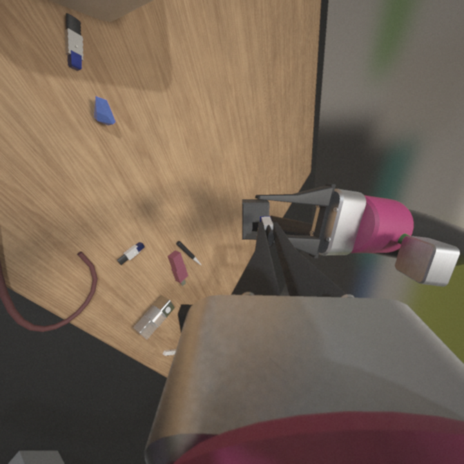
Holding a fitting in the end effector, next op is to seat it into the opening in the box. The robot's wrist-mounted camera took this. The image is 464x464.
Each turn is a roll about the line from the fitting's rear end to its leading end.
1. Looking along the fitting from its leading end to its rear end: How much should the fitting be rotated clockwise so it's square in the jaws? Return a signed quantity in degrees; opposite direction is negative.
-3
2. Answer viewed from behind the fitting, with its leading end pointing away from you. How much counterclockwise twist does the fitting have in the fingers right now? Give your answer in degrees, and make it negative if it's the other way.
3
